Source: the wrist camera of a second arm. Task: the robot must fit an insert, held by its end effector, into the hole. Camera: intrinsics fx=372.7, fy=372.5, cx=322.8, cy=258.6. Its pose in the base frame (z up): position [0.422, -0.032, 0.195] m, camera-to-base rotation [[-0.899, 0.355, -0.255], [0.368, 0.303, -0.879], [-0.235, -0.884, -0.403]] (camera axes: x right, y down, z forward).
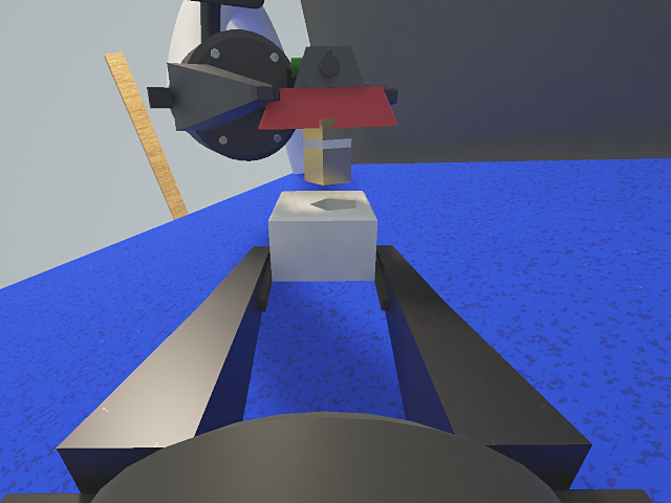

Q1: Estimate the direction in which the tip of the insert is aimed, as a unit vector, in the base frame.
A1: [0.21, -0.06, -0.98]
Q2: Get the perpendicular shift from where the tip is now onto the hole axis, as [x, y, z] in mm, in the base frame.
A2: [1.4, 8.6, -0.2]
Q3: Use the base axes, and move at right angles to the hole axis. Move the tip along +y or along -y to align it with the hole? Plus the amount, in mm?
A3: +y, 8.6 mm
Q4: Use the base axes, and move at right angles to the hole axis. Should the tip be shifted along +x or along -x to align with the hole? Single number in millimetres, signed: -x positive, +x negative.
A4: -1.4
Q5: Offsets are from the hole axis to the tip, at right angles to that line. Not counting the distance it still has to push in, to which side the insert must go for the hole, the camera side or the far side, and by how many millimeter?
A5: To the camera side, 8.4 mm.
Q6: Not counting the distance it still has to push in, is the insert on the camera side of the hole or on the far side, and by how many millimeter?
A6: On the far side, 8.4 mm.
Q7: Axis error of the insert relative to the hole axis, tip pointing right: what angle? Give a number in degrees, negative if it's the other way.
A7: 1
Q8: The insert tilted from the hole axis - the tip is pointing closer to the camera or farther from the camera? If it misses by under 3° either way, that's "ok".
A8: ok
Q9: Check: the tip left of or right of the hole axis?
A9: Left
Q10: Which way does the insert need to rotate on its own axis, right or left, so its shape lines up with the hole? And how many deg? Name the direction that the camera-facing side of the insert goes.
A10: Left, 4°
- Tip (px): (329, 180)
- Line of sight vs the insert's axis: 79°
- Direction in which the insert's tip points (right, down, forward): [0.02, 0.92, 0.39]
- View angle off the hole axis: 76°
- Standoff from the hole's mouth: 7.4 mm
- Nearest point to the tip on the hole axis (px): (334, 184)
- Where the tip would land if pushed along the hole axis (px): (329, 198)
